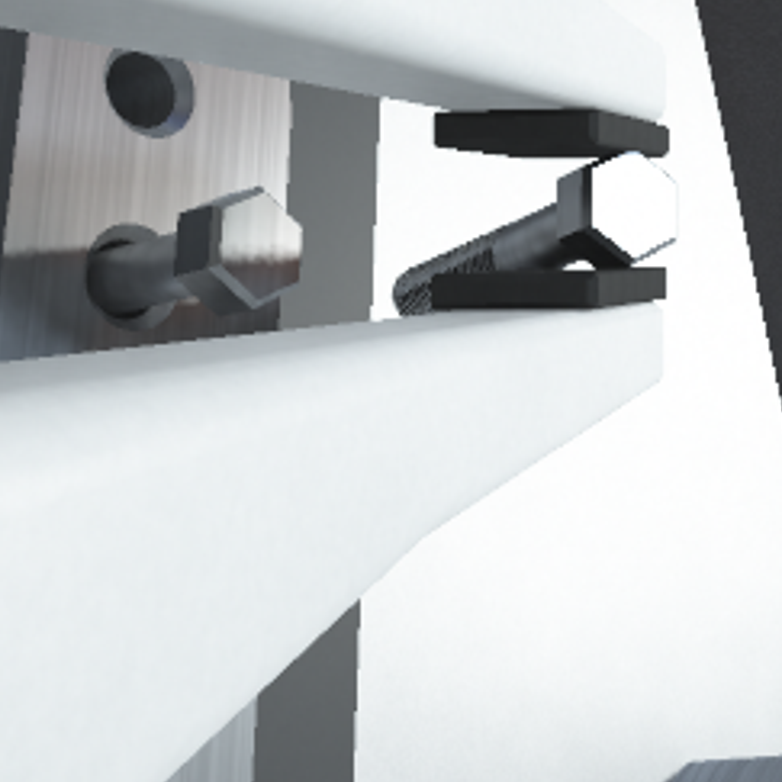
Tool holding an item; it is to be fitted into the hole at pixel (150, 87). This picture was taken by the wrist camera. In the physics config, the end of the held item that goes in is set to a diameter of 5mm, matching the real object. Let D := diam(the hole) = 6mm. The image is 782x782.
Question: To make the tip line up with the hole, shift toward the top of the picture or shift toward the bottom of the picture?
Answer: up
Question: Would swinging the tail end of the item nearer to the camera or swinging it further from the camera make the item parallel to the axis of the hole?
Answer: further
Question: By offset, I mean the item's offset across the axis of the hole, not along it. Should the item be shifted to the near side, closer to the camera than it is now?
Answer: Yes
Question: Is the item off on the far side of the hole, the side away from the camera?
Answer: Yes
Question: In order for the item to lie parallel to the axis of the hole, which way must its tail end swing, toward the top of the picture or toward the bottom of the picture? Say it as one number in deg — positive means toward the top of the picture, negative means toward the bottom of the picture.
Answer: -7
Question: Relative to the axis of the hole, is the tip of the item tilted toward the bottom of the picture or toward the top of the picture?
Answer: down
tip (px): [418, 295]
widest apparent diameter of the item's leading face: 57 px
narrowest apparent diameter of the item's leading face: 53 px
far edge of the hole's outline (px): [182, 82]
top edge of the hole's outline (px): [139, 49]
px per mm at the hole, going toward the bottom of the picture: 13.2
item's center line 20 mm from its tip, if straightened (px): [609, 254]
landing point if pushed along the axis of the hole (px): [371, 306]
